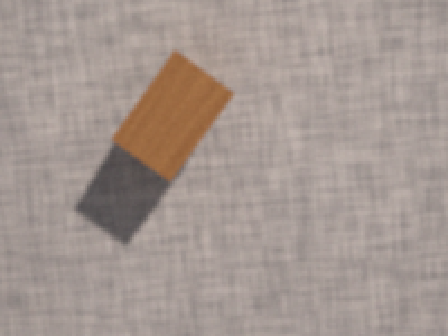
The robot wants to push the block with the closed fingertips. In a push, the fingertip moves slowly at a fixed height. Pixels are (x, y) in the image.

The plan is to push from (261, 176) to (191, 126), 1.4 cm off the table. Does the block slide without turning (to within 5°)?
Yes
